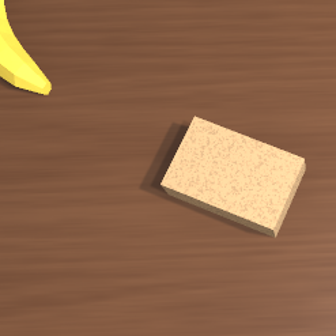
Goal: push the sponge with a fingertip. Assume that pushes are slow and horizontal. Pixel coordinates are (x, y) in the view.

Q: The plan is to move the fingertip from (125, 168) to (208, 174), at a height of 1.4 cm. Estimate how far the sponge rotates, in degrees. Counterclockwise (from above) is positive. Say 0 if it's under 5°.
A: 0
